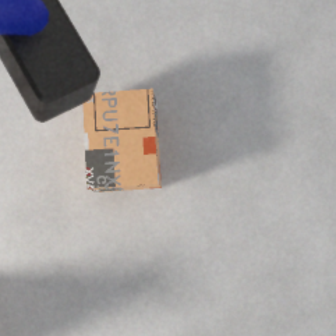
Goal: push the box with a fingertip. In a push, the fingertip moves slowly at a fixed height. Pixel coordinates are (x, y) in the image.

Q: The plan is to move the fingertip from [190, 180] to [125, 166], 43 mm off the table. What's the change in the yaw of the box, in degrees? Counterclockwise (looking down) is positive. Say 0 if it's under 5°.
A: -36
